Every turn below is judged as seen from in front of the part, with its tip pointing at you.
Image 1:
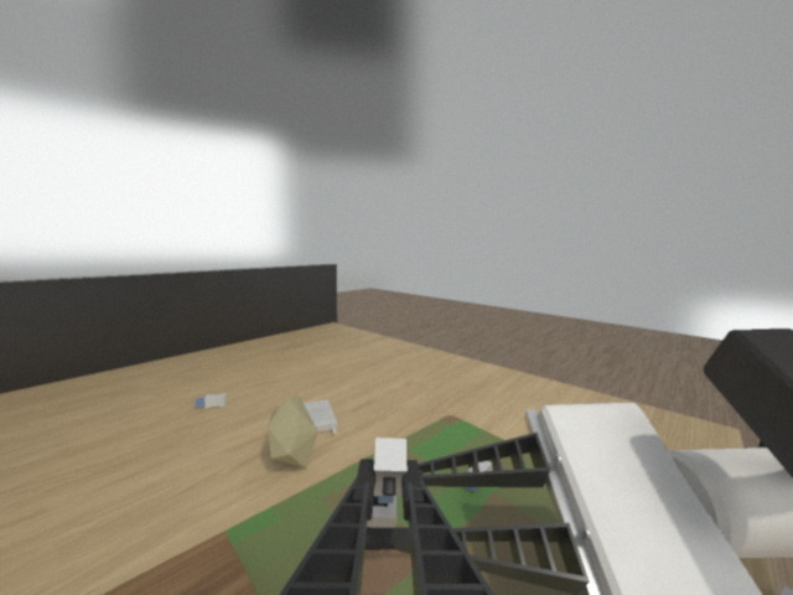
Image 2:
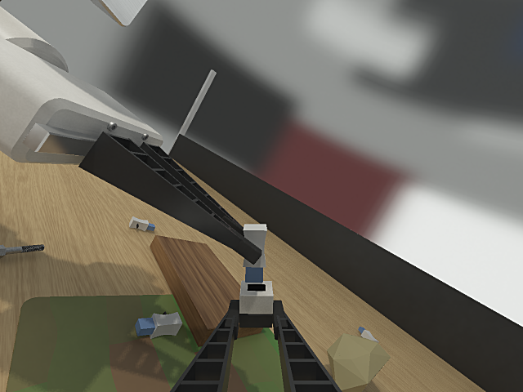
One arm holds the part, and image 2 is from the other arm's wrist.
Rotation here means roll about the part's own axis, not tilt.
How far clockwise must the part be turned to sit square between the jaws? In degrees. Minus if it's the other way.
0
